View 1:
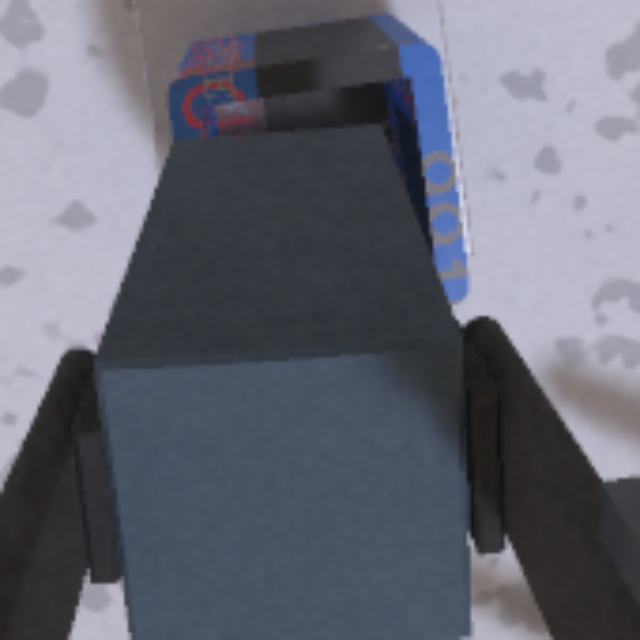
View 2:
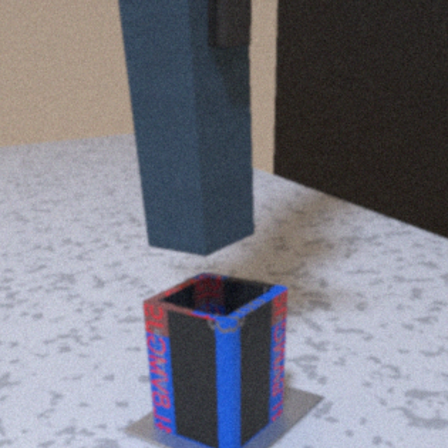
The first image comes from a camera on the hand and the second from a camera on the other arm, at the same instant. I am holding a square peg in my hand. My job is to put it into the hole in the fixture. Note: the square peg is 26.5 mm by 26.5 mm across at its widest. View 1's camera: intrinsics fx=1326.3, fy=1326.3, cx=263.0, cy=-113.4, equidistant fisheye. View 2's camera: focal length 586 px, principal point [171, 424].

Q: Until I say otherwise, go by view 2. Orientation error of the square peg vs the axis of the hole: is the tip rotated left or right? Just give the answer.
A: right
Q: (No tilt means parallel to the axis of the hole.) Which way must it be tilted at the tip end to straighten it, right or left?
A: left
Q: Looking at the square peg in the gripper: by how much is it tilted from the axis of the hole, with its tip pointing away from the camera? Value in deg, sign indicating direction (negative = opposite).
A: 1
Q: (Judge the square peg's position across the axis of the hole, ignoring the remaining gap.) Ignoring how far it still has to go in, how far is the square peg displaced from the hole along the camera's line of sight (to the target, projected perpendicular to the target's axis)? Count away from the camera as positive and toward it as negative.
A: +3.5 mm
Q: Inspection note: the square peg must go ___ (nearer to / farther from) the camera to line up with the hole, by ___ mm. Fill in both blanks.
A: Nearer to, 3.5 mm
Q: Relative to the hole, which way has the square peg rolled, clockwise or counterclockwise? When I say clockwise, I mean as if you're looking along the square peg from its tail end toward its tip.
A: clockwise
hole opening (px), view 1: [320, 194]
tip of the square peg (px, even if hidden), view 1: [284, 230]
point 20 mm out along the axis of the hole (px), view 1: [327, 227]
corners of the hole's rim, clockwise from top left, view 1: [200, 106], [411, 76], [437, 278], [231, 308]
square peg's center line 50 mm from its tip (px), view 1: [287, 376]
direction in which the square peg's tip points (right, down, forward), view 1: [0.01, -0.02, 1.00]
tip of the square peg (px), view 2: [201, 241]
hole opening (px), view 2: [215, 294]
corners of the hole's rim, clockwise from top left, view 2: [157, 300], [206, 276], [273, 289], [226, 316]
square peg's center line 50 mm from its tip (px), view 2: [189, 76]
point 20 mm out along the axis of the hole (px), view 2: [214, 239]
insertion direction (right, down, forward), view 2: [0.07, 0.84, 0.53]
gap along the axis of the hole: 18.6 mm
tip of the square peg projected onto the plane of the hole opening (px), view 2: [203, 292]
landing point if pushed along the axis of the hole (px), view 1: [281, 199]
